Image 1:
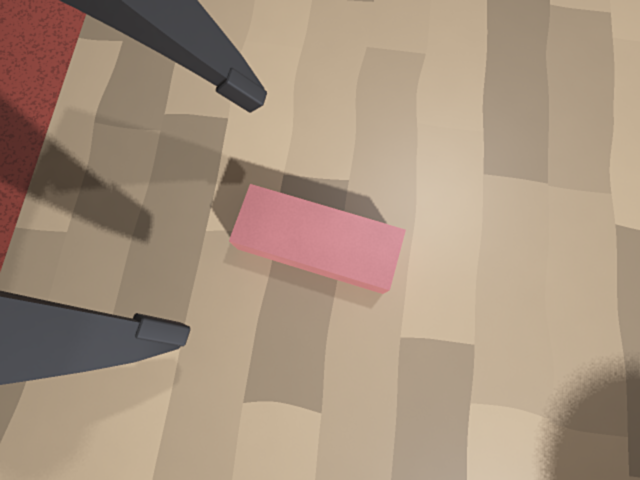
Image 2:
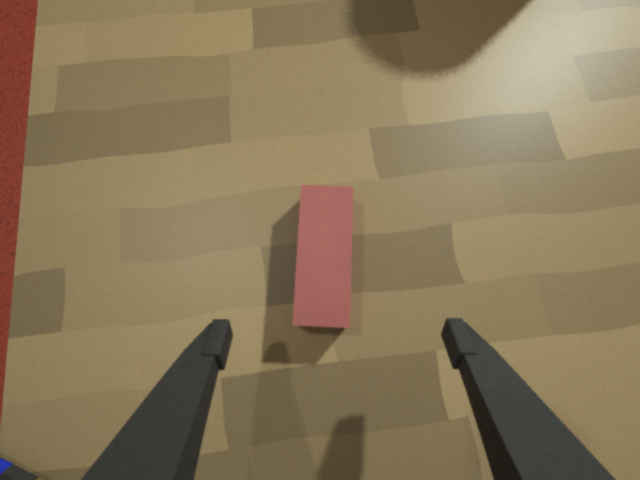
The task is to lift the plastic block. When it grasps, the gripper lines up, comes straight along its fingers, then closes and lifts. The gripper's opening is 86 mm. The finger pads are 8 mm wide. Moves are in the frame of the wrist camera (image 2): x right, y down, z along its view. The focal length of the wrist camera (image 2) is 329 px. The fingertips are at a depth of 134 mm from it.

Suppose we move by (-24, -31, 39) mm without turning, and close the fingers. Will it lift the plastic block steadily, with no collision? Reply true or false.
true
